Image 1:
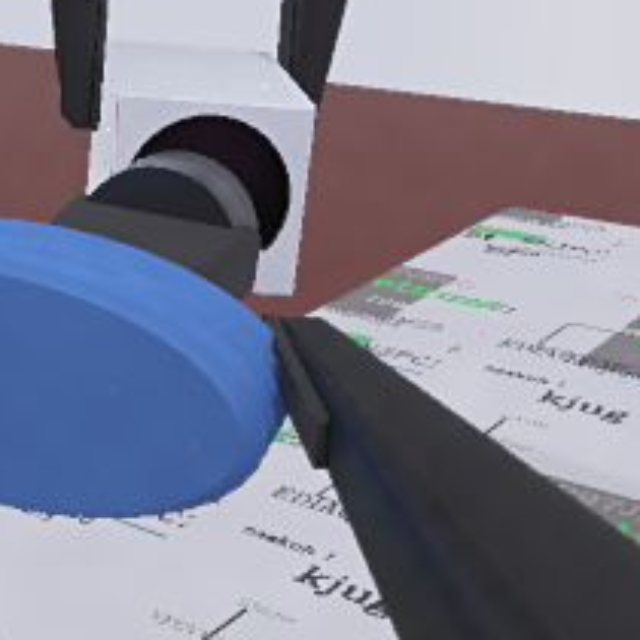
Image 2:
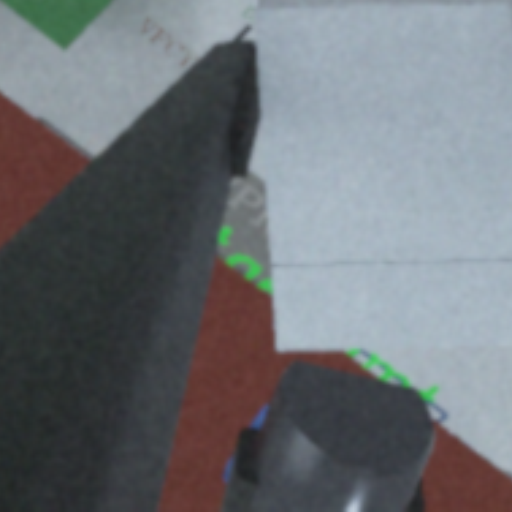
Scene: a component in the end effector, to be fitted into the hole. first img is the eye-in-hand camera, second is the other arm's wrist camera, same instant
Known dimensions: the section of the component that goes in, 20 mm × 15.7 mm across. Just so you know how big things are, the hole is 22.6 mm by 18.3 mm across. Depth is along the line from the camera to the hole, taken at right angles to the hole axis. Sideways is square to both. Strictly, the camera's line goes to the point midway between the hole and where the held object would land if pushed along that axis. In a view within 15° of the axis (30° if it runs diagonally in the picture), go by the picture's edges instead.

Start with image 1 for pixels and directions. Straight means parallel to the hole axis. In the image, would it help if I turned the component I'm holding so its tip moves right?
No

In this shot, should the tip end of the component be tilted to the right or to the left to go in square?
It should be tilted to the left.

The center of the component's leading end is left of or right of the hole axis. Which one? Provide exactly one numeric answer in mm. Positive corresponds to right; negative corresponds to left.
-4.8

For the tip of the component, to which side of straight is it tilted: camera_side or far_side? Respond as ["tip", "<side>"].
["tip", "far_side"]

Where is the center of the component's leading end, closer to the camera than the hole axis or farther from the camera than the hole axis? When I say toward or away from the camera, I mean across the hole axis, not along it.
closer

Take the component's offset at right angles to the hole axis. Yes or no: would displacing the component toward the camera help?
No
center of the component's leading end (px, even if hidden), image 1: x=180, y=228
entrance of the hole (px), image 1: x=206, y=196
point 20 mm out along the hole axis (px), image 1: x=225, y=239
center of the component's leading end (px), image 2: x=358, y=406
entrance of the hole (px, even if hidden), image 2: x=404, y=264
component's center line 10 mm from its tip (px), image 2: x=332, y=469
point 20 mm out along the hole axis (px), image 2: x=407, y=398
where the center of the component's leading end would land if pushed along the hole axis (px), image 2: x=353, y=271
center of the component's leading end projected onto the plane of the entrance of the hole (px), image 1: x=165, y=186
